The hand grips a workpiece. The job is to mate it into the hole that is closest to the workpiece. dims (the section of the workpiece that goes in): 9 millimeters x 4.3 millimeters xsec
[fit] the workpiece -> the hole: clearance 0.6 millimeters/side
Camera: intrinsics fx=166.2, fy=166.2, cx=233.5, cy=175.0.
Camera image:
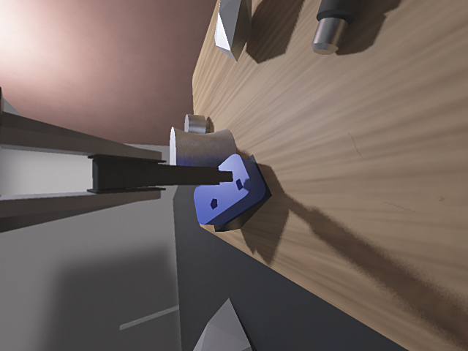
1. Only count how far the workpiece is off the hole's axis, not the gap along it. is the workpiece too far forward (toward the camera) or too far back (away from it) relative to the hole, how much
too far back, 5.0 mm
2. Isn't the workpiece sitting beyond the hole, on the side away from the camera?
Yes
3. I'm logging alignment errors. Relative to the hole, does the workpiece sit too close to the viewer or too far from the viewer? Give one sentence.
It sits too far from the viewer.
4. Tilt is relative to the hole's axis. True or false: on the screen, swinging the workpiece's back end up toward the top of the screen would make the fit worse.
False
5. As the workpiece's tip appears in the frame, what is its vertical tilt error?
Tip tilted up
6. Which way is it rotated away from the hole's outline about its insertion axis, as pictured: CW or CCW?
CW
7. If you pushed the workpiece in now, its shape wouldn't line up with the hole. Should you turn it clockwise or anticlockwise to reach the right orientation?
Turn it anticlockwise.
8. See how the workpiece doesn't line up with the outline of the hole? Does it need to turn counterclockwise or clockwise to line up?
counterclockwise
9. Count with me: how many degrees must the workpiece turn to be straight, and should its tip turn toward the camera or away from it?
9 degrees, toward the camera.
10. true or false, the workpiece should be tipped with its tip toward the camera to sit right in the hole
true
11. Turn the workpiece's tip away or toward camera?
toward
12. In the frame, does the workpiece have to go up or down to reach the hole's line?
It has to go down in the frame.
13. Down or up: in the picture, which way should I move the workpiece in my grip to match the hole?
down
